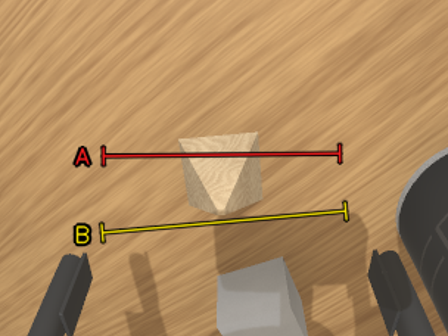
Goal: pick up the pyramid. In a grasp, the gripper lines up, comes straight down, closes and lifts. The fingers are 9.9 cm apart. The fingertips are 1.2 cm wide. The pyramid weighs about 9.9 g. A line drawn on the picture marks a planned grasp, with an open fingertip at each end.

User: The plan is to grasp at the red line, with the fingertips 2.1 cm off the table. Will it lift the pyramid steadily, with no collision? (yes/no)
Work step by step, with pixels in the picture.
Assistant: Open fingertips: (103, 156) and (339, 153)
Way in: clear.
Between the pads: nothing. They close 0.4 cm to the side of it.
Answer: no
